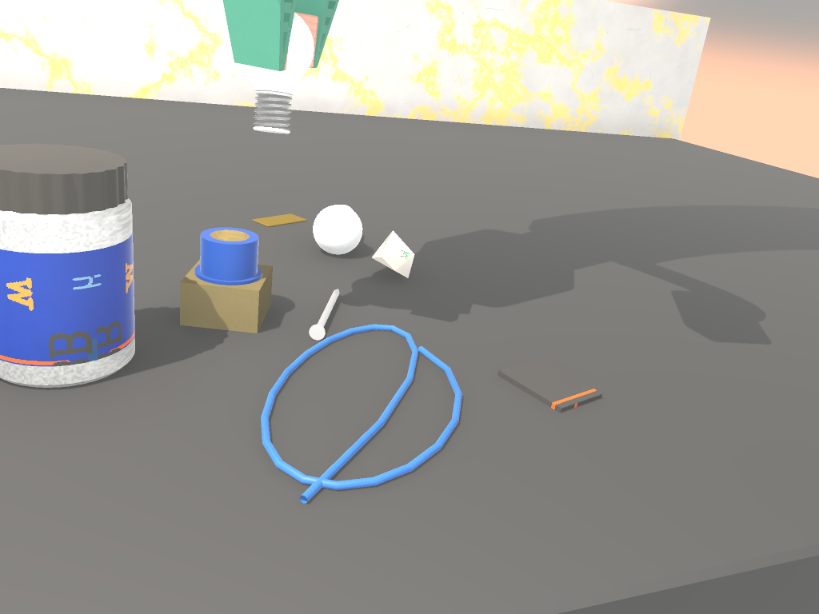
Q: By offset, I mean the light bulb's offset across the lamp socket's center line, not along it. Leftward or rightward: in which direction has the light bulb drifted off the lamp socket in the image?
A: Rightward
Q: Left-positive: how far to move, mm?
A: 14.2 mm
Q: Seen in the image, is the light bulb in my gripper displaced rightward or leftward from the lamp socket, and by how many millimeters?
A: Rightward, 14.2 mm
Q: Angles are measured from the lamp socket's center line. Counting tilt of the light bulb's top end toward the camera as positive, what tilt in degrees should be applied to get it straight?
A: 12°
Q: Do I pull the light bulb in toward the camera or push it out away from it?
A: Push it out away from the camera, 10.3 mm.
